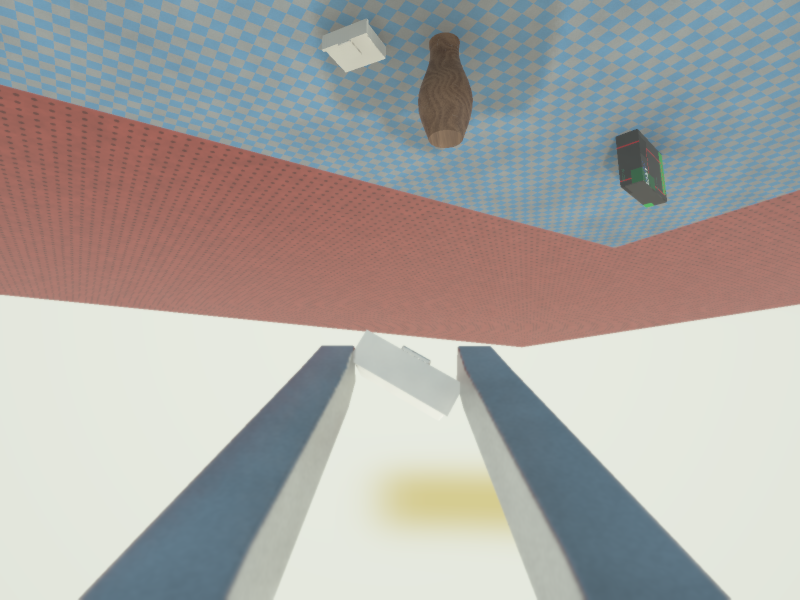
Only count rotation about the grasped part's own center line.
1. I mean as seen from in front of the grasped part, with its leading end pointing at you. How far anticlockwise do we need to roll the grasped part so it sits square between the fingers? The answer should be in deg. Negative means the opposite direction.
-30
